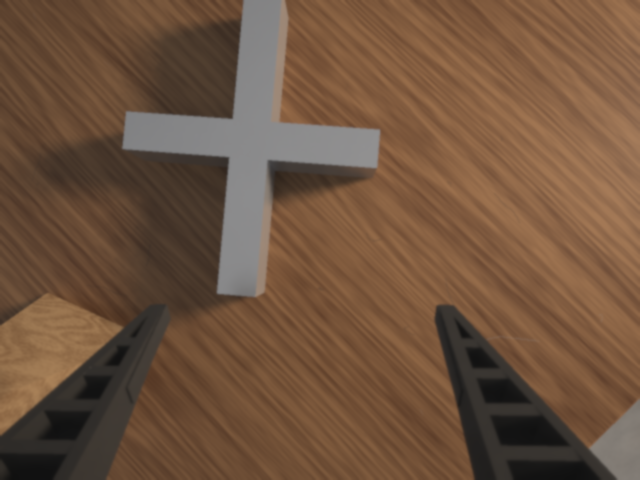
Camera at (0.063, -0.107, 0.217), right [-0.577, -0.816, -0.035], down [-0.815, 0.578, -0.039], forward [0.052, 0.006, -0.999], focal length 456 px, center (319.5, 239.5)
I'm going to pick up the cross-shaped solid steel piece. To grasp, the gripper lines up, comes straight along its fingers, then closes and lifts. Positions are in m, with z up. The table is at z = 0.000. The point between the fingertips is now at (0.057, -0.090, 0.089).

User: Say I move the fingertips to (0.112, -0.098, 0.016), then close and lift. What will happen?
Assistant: It's held firmly, and lifts cleanly.
